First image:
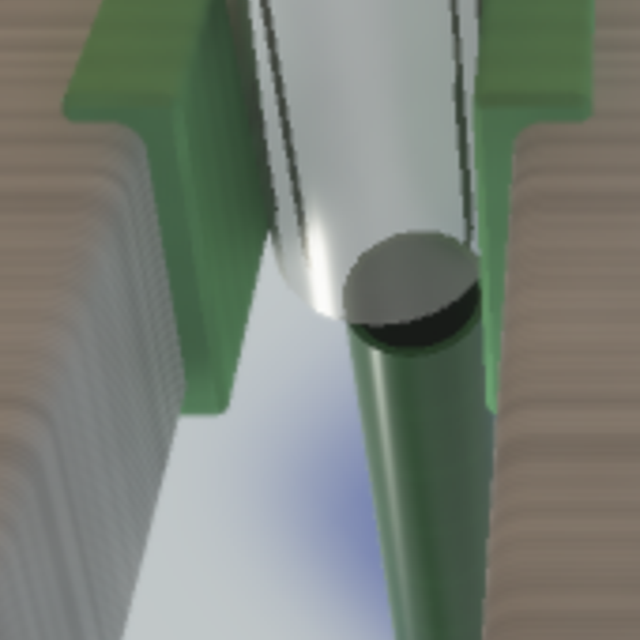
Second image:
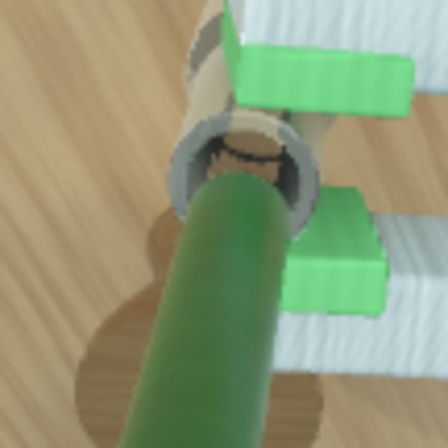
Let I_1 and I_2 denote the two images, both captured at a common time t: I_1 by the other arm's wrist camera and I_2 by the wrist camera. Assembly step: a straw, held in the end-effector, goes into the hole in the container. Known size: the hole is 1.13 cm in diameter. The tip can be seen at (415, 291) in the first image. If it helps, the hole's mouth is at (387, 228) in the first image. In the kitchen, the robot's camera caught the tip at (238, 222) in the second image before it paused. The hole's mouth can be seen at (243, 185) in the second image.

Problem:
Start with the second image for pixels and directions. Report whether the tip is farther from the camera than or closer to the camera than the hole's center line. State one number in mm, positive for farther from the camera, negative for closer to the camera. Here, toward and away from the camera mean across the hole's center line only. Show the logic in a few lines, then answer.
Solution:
The second image: tip at (238, 222), hole at (243, 185)
The first image: tip at (415, 291), hole at (387, 228)
Let g be the gap along the axis, d the offset away from the second image's camera, and s the offset to the right in the second image
s ≈ 0.2 mm
In the second image it looks 3.5 mm out along the axis: 0.32 g + 0.95 d = 3.5
In the first image it looks 4.4 mm out along the axis: 0.6 g + 0.07 d + 0.79 s = 4.4
Solving: g = 6.9 mm, d = 1.4 mm
=> 1.4
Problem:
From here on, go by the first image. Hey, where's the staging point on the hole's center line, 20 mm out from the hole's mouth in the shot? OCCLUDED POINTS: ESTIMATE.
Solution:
(408, 399)
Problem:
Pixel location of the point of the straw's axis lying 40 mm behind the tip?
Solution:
(447, 583)
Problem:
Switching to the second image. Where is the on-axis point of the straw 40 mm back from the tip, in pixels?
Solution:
(201, 397)
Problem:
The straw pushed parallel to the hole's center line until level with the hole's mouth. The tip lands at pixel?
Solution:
(243, 199)
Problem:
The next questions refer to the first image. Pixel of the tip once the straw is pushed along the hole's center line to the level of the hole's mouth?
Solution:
(409, 230)
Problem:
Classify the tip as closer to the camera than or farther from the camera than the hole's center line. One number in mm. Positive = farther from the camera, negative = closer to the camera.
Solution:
-0.3
